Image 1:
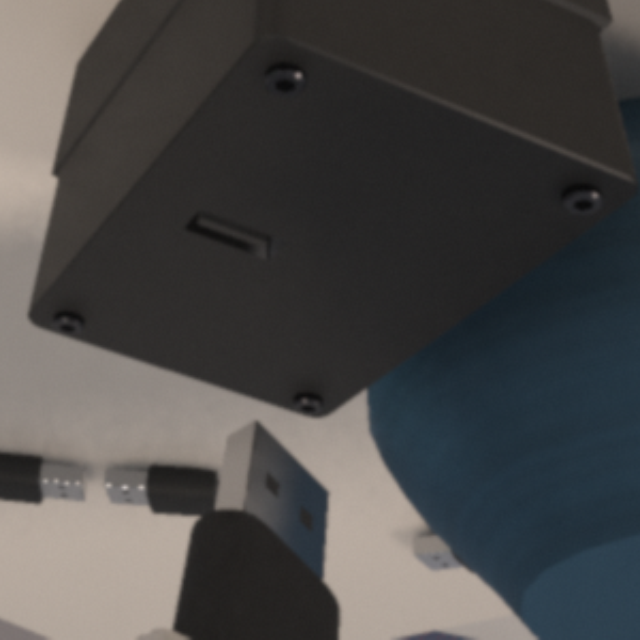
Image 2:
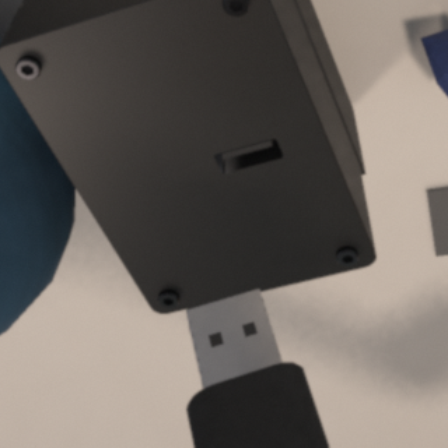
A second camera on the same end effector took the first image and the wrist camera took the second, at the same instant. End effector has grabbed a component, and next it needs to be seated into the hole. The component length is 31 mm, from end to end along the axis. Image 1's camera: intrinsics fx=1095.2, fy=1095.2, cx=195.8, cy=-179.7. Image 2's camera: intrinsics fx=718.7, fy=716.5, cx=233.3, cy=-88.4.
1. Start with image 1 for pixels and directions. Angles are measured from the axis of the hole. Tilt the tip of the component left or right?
Left
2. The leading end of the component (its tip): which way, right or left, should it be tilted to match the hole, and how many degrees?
Left, 4°
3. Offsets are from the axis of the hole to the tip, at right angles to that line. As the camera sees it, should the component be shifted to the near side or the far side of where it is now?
the far side
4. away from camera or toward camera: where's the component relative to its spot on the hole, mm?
toward camera, 1 mm
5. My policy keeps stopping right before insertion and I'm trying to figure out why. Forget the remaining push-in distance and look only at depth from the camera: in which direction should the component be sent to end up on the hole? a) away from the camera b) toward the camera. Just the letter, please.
a
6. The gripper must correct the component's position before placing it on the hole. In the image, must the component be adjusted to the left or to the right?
To the left
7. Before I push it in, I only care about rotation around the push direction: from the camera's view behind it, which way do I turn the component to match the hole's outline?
Counterclockwise
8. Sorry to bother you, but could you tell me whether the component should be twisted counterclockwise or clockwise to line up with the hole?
Counterclockwise
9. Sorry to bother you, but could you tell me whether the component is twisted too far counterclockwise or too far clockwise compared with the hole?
Clockwise
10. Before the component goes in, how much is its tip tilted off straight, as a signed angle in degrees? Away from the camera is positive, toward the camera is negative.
+19°
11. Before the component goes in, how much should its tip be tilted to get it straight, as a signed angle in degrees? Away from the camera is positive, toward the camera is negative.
-19°
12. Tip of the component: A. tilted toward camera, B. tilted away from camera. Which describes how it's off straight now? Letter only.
B
